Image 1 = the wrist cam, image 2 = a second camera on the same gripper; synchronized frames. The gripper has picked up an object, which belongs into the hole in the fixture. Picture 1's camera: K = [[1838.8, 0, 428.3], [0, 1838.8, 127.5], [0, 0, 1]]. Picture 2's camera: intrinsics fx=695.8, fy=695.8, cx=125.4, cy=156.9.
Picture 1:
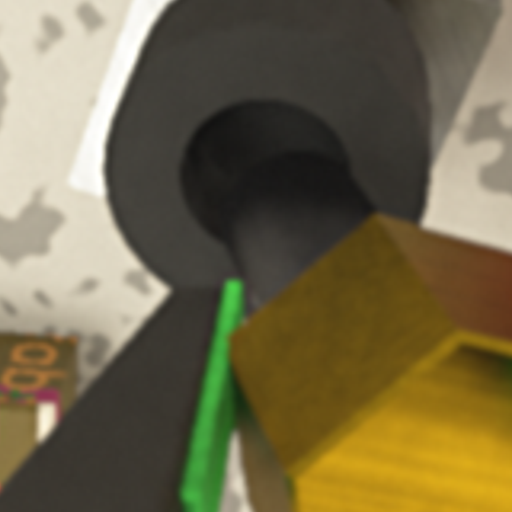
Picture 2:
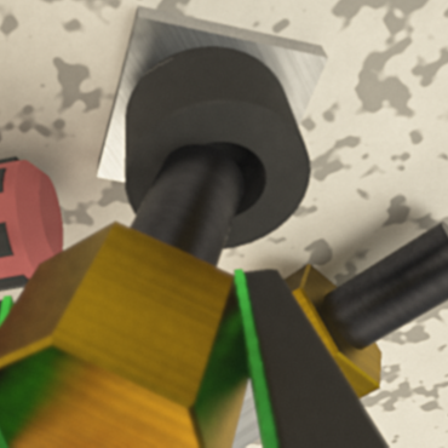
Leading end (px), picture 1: [292, 216]
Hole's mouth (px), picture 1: [266, 178]
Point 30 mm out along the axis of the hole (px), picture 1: [230, 364]
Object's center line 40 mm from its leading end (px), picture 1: [462, 490]
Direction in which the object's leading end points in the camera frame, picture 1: [-0.33, -0.39, 0.86]
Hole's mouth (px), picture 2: [217, 182]
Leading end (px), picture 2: [202, 179]
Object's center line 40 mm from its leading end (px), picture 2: [100, 414]
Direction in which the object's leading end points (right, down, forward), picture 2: [0.33, -0.55, 0.76]
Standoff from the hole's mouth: 2.2 mm
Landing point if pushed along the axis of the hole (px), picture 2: [200, 170]
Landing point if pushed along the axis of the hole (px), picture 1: [294, 205]
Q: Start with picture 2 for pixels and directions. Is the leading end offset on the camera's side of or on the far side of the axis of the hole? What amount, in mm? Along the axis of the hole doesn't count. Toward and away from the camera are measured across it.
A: Camera's side, 2.5 mm
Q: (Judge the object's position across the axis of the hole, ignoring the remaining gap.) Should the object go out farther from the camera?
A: Yes
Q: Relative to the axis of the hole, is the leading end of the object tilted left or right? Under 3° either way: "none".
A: Right
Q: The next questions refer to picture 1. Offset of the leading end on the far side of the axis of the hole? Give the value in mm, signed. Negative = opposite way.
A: 2.0
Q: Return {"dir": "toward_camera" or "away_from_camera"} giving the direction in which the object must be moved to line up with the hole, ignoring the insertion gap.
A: {"dir": "toward_camera"}
